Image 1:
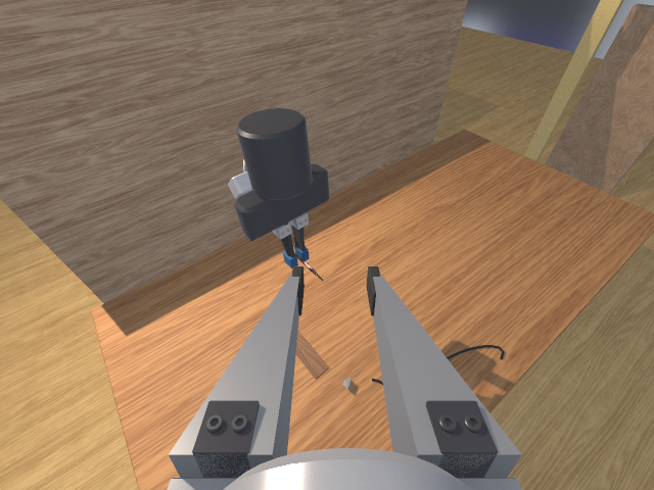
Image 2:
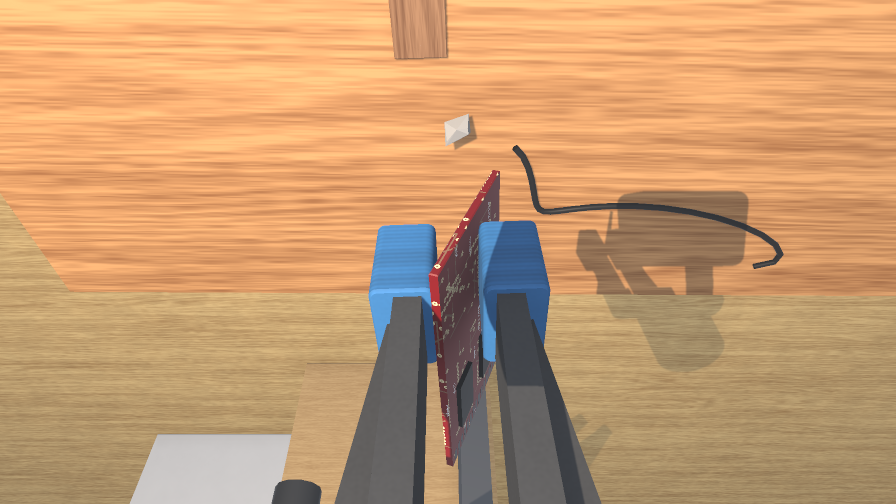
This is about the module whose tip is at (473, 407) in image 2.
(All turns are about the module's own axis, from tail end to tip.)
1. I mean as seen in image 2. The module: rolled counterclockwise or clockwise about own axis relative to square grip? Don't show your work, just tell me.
clockwise

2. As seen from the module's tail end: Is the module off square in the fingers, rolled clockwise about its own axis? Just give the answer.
yes

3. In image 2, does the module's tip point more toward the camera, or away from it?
away
